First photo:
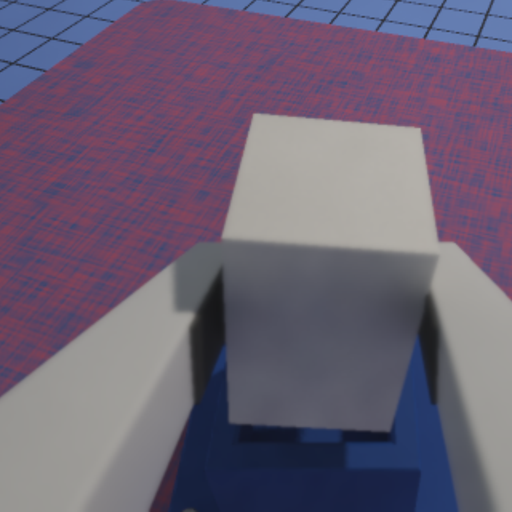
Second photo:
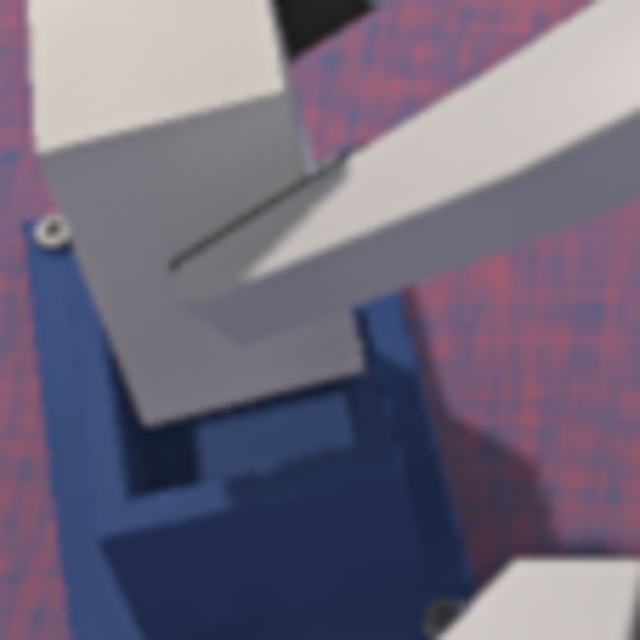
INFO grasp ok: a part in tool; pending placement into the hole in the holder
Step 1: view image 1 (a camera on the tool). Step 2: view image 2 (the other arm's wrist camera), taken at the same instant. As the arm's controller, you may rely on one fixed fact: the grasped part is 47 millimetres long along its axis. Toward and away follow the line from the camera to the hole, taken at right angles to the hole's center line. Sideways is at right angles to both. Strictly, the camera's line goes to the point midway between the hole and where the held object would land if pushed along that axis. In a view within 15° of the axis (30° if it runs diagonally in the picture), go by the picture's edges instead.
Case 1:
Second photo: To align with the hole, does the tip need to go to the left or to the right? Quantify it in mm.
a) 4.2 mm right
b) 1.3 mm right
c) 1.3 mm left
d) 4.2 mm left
d
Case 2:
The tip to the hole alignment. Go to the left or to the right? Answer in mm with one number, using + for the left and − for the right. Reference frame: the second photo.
4.2
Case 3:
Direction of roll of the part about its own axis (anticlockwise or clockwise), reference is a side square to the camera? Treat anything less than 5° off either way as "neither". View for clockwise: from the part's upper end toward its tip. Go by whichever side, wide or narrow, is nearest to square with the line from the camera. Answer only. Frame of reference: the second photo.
Clockwise
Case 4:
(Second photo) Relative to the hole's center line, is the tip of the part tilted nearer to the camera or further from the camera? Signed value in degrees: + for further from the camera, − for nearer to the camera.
-6.5
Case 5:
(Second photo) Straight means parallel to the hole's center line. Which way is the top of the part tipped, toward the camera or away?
away
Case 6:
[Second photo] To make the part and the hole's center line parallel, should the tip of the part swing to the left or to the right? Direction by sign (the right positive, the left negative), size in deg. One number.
-1.9
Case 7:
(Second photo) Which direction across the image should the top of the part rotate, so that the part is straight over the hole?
Right
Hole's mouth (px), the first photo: (318, 367)
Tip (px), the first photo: (315, 354)
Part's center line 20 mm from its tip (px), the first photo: (322, 290)
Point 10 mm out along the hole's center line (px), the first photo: (316, 342)
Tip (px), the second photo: (240, 317)
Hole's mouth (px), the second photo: (226, 379)
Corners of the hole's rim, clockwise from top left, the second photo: (106, 316), (316, 269), (355, 445), (131, 495)
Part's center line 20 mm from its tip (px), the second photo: (203, 208)
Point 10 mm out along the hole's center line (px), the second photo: (212, 335)
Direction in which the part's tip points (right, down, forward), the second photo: [0.04, 0.73, 0.69]
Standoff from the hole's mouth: 12.4 mm
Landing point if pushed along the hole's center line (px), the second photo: (256, 372)
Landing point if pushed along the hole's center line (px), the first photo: (317, 386)
